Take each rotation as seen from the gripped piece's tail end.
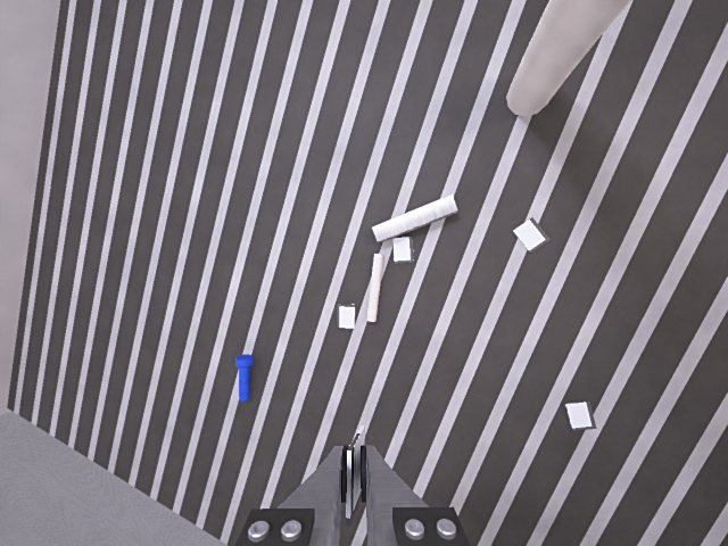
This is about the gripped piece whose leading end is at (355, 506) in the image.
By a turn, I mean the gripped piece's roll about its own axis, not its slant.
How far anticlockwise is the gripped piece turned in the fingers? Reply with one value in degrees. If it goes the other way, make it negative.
-15
